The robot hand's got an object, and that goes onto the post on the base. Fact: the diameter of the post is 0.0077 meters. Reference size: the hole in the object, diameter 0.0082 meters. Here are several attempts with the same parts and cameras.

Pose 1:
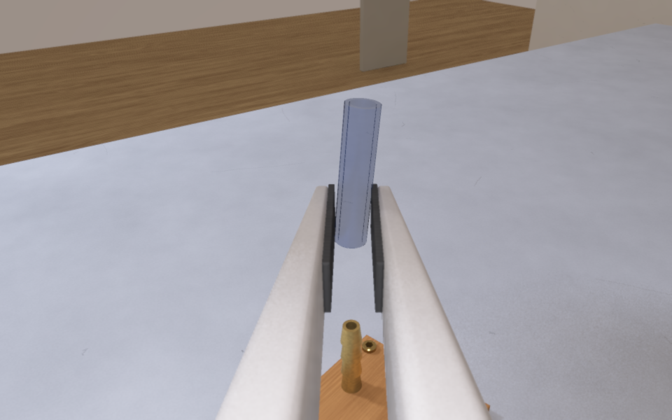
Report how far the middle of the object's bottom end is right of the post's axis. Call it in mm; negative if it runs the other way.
-0.2
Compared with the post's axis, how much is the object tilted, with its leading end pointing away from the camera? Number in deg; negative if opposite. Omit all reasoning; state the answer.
-3
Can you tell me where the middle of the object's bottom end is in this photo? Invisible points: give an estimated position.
(350, 240)
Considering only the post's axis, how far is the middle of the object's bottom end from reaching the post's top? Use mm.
27.7 mm

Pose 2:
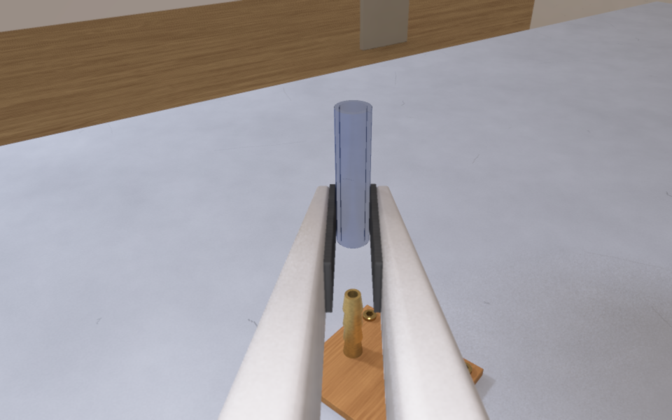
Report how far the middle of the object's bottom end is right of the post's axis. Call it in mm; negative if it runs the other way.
+0.1
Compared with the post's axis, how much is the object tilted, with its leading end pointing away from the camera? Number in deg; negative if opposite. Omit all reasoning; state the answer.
0
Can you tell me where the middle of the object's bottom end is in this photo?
(352, 239)
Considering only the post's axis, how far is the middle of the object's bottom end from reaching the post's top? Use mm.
24.8 mm
